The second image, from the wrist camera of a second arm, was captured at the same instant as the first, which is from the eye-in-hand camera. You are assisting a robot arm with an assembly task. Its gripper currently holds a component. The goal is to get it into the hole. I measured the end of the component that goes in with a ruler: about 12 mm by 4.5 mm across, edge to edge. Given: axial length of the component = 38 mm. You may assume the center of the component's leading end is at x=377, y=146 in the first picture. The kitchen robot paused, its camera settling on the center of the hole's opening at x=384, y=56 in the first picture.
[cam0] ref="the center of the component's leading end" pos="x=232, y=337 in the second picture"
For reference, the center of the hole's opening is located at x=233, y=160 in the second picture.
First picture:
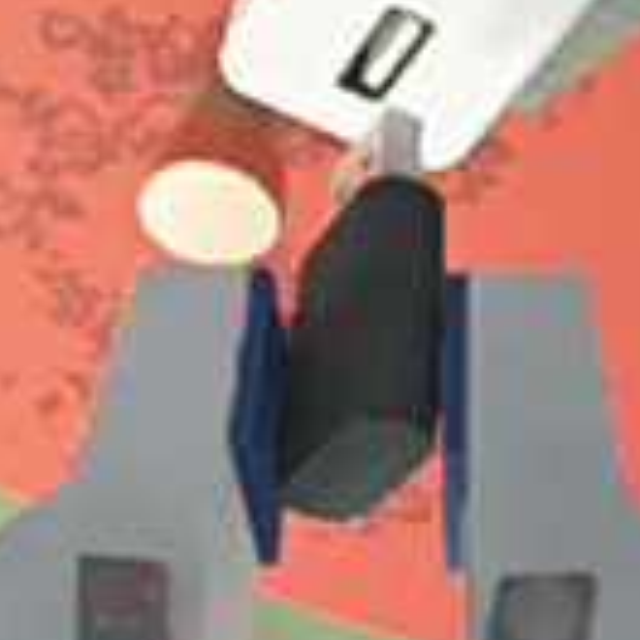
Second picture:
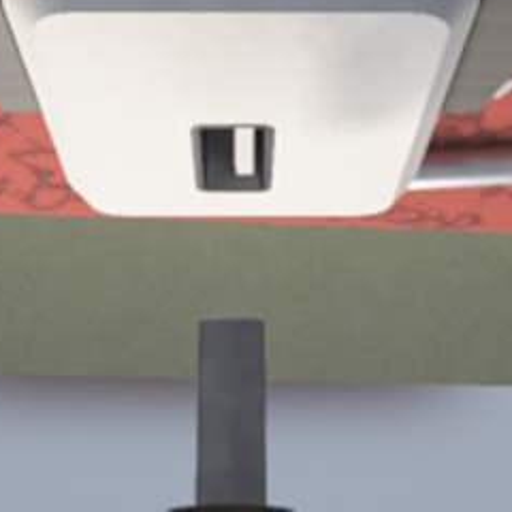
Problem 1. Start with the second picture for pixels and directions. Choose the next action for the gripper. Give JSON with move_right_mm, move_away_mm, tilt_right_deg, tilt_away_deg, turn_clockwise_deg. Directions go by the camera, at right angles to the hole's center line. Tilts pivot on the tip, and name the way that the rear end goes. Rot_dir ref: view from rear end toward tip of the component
{"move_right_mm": 0.0, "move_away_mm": 0.0, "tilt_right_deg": 0, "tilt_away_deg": 0, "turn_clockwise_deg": 0}

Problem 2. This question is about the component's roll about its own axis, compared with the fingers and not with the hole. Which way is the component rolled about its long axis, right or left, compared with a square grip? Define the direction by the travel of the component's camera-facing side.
right

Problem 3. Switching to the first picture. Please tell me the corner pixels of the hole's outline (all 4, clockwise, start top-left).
x=392, y=6, x=434, y=26, x=377, y=102, x=336, y=84

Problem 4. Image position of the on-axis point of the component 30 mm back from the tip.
x=359, y=395

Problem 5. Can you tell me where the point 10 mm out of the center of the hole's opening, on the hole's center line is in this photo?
x=379, y=119

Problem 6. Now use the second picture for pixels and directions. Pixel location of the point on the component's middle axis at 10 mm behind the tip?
x=231, y=487

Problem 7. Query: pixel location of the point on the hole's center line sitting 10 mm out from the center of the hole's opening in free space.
x=232, y=284

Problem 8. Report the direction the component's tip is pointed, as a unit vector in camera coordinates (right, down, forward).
[0.00, -0.85, 0.53]

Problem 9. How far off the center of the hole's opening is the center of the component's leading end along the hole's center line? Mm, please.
13.9 mm

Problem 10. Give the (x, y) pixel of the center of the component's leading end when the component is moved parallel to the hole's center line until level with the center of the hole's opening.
x=233, y=160

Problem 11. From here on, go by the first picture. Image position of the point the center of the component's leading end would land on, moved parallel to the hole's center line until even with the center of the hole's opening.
x=384, y=56

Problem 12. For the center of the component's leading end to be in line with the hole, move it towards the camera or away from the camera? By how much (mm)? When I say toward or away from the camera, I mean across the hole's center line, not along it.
0.0 mm

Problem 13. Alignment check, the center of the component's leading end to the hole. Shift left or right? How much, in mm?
0.0 mm
